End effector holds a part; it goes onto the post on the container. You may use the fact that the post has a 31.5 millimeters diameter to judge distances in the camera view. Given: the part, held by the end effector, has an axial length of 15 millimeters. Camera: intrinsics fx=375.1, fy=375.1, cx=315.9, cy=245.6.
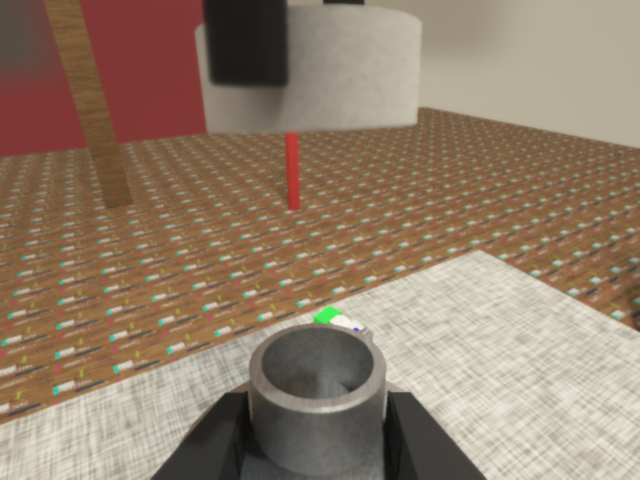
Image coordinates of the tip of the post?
(317, 358)
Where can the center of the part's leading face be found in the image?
(311, 127)
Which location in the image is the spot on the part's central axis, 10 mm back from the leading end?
(309, 66)
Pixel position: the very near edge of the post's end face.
(318, 407)
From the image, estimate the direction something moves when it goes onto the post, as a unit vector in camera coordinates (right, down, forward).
[0.00, 0.94, 0.35]
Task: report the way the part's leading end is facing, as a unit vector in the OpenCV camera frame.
[0.03, 0.94, 0.33]
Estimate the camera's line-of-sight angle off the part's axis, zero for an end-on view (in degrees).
88.3°
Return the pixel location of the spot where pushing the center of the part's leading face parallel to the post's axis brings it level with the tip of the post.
(313, 363)
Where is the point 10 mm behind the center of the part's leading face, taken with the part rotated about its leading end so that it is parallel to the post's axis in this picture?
(311, 65)
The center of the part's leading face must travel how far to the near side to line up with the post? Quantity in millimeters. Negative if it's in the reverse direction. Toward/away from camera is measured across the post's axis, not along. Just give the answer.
-1.9
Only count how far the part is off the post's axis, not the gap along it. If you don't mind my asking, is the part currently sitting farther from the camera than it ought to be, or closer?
closer
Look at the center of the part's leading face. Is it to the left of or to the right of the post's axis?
left
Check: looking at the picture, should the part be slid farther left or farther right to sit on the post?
Farther right
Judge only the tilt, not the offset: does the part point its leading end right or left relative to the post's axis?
right
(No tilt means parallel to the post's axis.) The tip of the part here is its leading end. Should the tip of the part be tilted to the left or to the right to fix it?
The tip should be tilted to the left.
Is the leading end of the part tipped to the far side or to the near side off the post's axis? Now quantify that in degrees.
near side, 1.5°
